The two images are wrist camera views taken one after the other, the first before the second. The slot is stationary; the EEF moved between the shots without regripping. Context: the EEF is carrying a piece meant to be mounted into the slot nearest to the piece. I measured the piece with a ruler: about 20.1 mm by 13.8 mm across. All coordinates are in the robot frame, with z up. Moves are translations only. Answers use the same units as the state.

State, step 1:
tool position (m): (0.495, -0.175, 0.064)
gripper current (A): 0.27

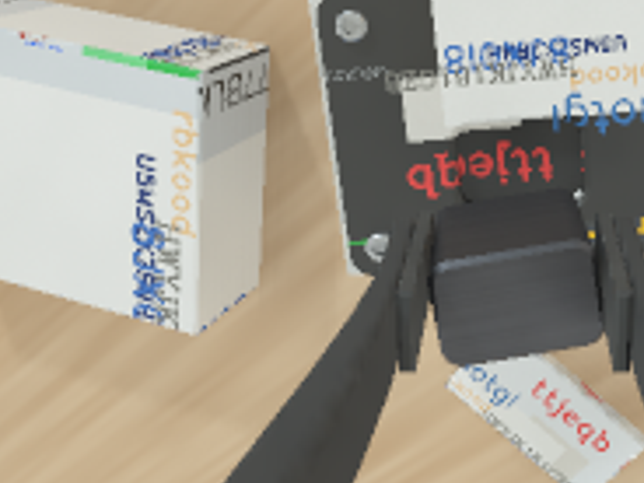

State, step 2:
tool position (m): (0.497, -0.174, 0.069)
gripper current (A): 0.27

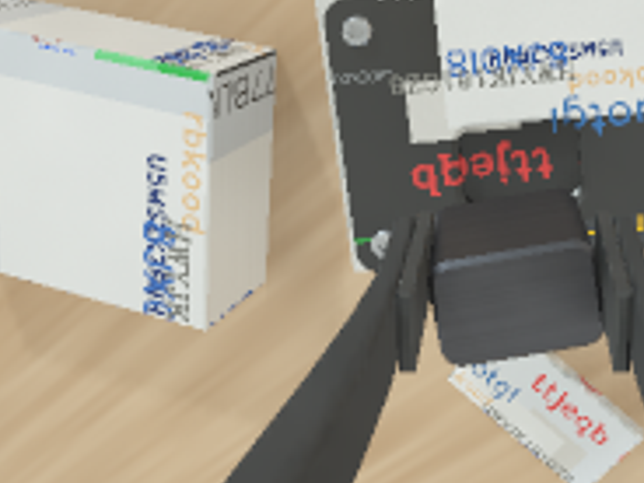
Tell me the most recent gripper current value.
0.27 A
